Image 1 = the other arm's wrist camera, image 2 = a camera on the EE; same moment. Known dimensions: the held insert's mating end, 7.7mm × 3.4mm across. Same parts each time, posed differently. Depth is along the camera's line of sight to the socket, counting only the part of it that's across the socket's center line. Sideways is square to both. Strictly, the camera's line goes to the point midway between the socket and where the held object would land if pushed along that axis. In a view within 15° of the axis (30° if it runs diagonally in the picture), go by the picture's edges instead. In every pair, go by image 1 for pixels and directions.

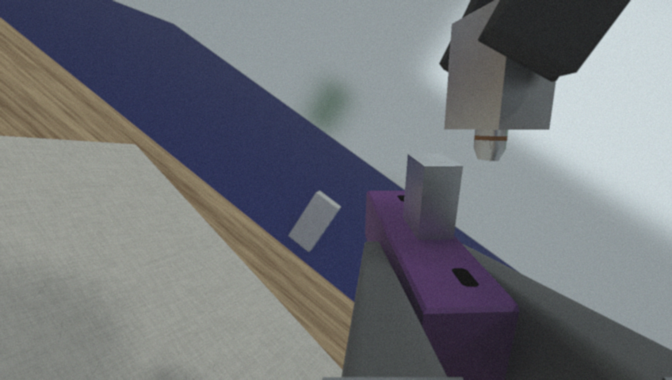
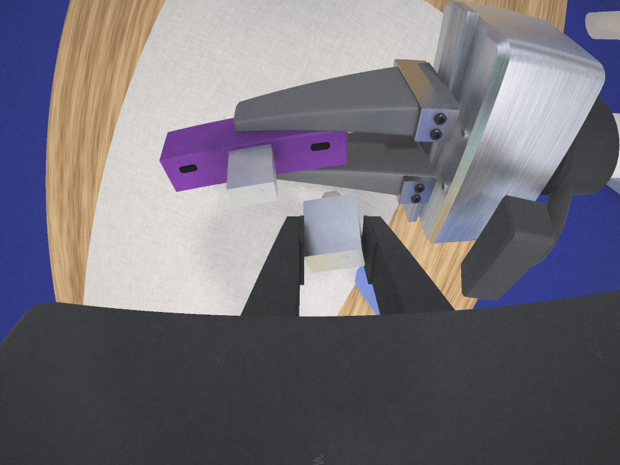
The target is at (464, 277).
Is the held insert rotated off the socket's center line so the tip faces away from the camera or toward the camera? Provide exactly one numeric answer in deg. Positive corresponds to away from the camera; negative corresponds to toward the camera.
-5.9
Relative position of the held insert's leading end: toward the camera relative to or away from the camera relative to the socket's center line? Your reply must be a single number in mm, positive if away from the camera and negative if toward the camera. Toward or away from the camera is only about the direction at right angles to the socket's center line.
0.7
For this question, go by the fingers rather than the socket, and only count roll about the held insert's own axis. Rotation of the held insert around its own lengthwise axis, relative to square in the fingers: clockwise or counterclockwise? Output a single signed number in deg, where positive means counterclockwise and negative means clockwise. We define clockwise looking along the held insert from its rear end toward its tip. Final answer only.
14.4
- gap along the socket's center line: 29.1 mm

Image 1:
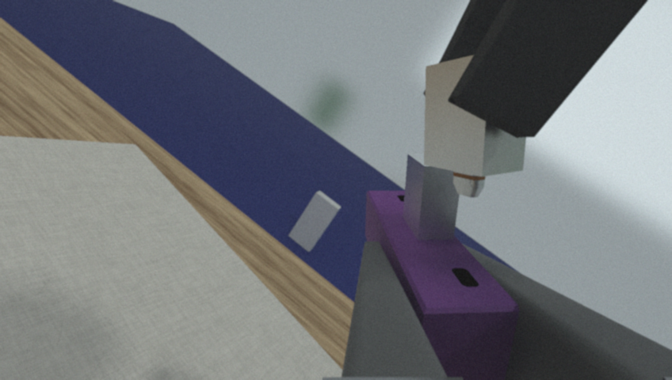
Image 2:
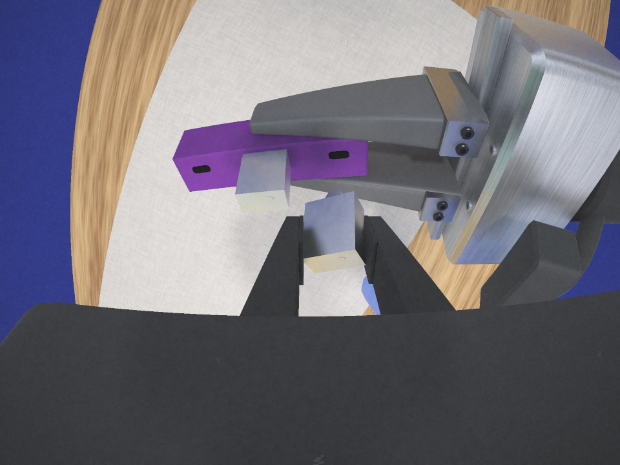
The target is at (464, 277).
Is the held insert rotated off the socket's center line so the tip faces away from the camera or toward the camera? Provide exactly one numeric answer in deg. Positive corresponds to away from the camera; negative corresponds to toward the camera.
-2.4
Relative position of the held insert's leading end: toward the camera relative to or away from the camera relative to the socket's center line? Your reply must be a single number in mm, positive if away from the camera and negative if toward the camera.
2.1
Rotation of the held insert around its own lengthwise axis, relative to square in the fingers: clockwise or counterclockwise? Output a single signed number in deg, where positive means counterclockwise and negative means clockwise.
25.7
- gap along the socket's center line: 20.3 mm

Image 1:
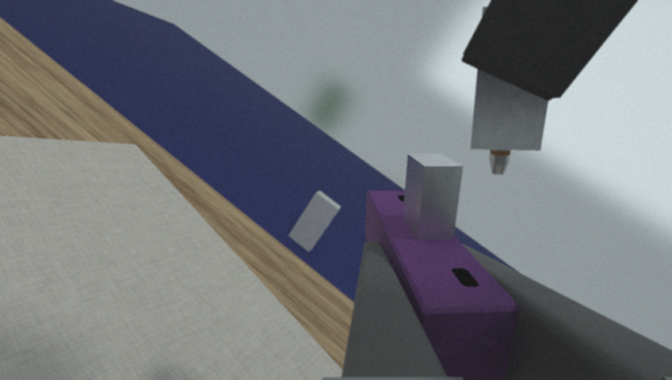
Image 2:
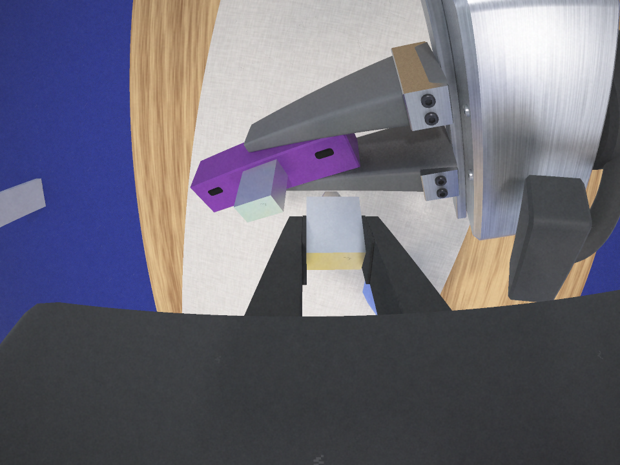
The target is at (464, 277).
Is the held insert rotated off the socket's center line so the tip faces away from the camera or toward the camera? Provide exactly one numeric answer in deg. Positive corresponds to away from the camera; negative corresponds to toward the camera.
2.8
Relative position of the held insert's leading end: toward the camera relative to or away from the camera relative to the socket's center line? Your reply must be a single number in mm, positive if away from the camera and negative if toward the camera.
-2.4
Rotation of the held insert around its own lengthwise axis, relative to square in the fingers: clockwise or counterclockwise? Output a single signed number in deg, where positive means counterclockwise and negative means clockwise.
0.0
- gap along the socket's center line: 27.5 mm

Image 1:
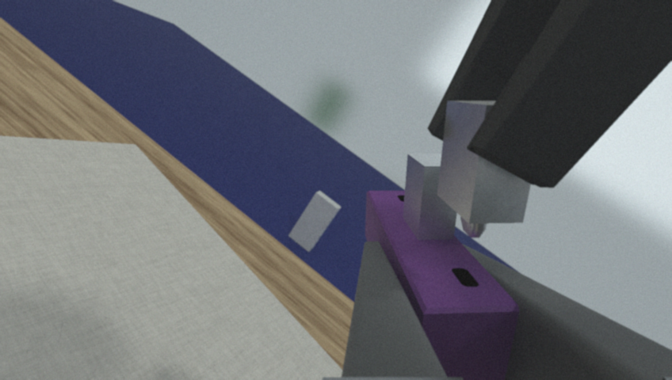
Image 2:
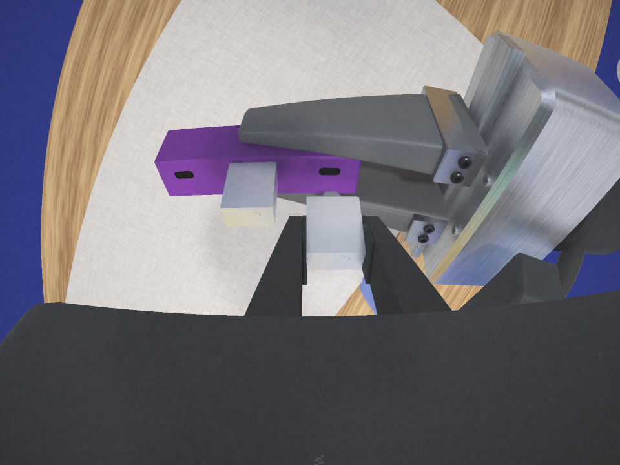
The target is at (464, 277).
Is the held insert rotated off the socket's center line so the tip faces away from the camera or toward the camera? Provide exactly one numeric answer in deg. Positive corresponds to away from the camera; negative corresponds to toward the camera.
0.0
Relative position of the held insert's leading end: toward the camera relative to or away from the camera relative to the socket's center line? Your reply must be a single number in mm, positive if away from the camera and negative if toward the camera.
0.0
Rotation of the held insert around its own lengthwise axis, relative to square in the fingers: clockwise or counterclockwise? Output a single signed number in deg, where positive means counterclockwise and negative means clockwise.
0.0
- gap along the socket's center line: 11.7 mm

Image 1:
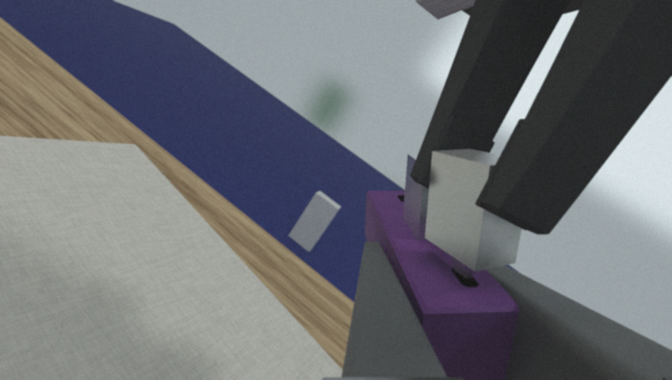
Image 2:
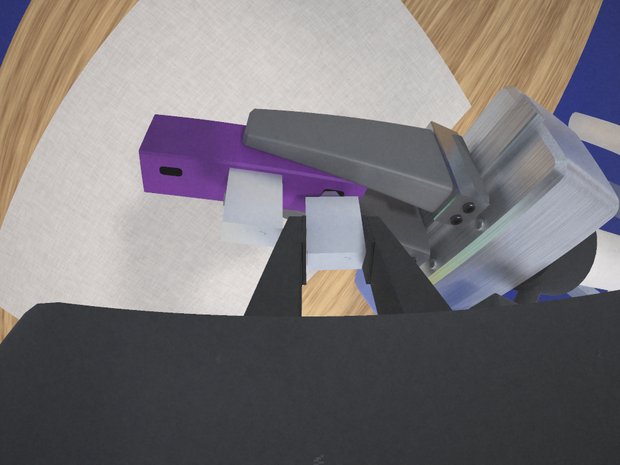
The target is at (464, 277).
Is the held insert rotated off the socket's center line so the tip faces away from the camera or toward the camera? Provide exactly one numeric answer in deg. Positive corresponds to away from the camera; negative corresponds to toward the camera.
-1.4
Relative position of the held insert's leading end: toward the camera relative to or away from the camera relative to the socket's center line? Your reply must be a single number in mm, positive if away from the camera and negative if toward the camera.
1.4
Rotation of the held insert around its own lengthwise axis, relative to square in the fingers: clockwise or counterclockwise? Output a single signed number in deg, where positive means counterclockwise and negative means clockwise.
0.0
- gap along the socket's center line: 0.2 mm

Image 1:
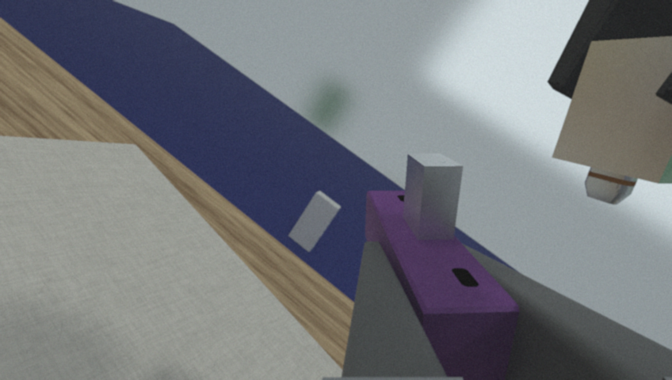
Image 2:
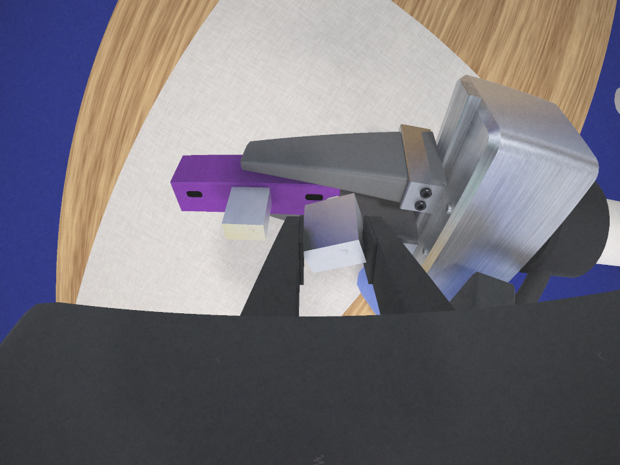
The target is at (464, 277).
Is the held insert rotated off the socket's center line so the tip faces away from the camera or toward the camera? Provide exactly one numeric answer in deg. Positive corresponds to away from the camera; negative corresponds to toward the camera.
-3.9
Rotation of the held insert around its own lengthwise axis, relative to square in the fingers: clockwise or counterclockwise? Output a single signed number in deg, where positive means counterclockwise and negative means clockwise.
19.9
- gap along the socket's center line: 22.3 mm
